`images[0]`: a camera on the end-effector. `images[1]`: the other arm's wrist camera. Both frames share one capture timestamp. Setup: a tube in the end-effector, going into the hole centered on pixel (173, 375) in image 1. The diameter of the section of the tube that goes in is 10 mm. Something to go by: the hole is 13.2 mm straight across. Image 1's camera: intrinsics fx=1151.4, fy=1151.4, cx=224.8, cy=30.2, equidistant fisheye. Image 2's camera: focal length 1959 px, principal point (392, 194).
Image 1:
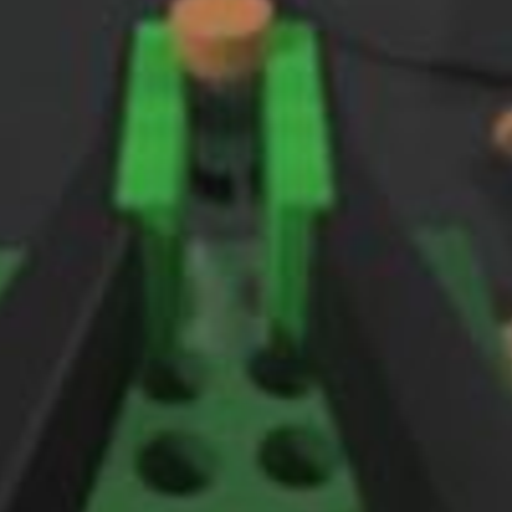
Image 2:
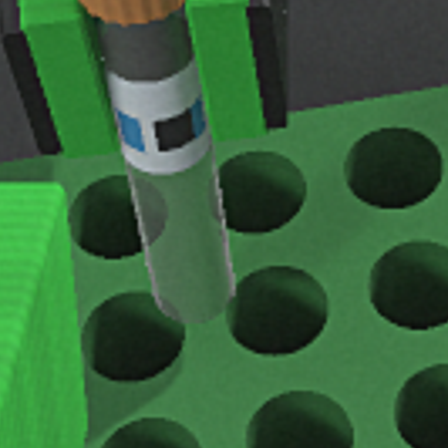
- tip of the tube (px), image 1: (232, 342)
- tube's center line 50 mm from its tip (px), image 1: (224, 89)
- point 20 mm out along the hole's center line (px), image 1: (169, 285)
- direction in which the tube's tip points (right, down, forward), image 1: [0.02, 0.83, 0.55]
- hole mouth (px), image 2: (276, 310)
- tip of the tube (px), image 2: (195, 293)
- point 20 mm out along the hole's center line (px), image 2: (261, 224)
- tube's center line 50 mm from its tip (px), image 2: (143, 20)
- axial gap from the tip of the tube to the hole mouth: 7.2 mm
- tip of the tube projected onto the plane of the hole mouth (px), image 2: (202, 322)
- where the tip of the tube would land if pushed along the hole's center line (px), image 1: (231, 373)
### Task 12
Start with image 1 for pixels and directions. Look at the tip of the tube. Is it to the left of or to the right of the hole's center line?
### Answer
right
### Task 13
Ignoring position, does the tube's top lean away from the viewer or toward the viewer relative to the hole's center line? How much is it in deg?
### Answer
toward, 3°
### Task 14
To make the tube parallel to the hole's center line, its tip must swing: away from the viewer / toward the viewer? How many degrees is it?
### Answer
toward, 3°
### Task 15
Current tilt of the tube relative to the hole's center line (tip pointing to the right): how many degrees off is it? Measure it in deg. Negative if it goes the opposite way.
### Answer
1
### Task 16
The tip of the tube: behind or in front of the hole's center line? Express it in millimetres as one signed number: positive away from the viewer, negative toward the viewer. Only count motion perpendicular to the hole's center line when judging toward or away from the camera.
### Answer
0.2
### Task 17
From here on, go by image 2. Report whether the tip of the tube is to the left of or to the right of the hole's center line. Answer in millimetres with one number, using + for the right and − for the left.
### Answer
-9.5
